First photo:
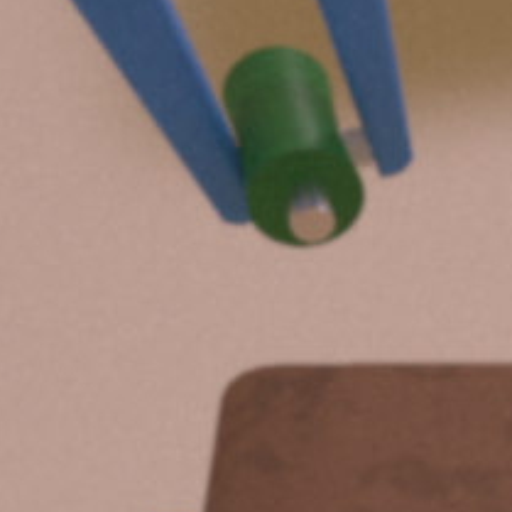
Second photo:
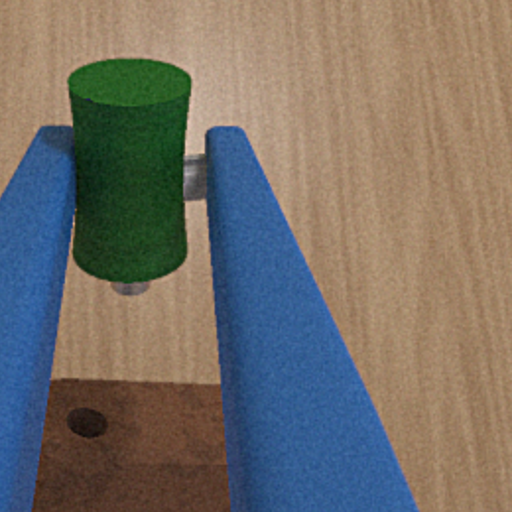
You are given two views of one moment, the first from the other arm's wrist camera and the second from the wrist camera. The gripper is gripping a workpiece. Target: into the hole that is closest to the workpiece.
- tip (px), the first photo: [313, 225]
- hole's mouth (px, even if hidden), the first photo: [303, 392]
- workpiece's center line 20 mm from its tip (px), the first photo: [290, 142]
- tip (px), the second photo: [130, 284]
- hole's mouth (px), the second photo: [87, 422]
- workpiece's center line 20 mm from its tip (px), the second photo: [130, 163]
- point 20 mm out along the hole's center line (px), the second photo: [117, 321]
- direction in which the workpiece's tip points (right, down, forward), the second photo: [-0.05, 0.92, 0.40]
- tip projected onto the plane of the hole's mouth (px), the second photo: [85, 433]
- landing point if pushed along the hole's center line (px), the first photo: [296, 379]

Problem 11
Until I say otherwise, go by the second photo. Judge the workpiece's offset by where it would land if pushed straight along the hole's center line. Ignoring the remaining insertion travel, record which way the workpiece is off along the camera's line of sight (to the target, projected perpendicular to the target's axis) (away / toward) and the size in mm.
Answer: Toward, 2.6 mm

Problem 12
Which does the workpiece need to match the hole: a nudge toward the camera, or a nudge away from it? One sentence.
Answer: It needs a nudge away from the camera.

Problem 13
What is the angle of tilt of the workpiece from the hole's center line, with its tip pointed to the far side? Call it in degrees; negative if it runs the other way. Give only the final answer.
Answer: +2

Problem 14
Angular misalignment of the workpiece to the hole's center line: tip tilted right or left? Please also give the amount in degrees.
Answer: right, 14°

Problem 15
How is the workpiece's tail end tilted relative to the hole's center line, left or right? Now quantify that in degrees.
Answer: left, 14°
